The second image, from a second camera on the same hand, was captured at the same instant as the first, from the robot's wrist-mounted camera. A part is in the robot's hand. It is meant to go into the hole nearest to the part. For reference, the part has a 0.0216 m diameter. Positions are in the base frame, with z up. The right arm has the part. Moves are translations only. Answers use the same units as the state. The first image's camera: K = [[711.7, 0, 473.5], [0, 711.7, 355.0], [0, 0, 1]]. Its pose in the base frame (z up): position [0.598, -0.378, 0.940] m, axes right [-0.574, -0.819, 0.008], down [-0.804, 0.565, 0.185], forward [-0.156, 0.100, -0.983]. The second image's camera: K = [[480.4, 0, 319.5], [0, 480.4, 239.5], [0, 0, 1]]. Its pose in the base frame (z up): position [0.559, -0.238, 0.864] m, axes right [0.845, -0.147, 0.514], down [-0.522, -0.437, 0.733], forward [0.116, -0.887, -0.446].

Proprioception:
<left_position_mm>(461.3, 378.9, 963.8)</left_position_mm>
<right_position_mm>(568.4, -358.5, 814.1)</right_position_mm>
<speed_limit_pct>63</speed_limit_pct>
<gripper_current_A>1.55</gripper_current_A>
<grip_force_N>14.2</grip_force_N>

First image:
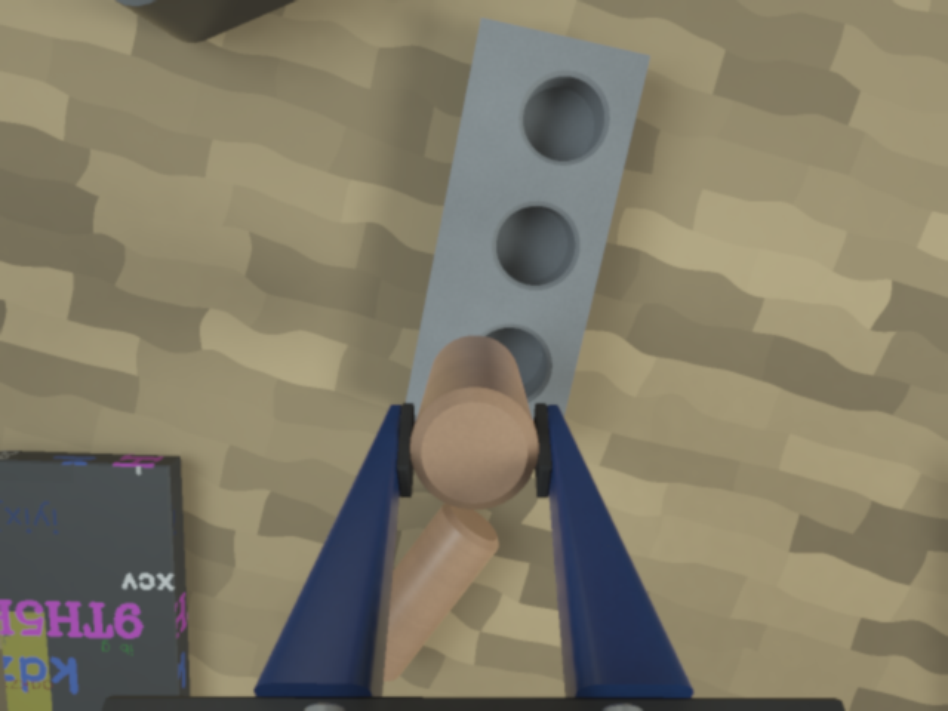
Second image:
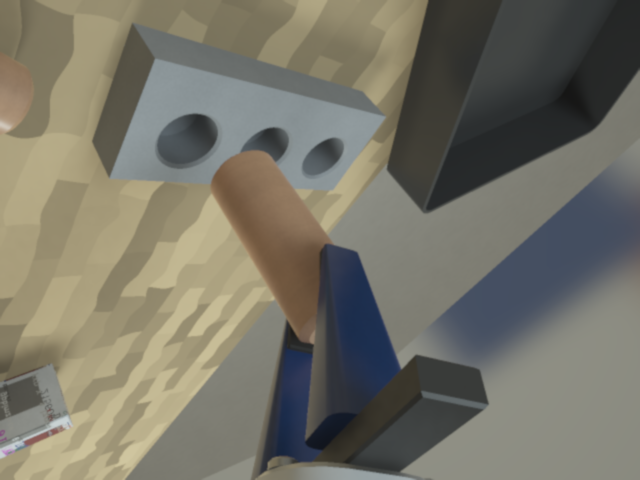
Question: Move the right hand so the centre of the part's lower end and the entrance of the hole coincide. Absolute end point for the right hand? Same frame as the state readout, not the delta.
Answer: (560.1, -365.2, 786.0)
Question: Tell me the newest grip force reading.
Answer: 14.2 N
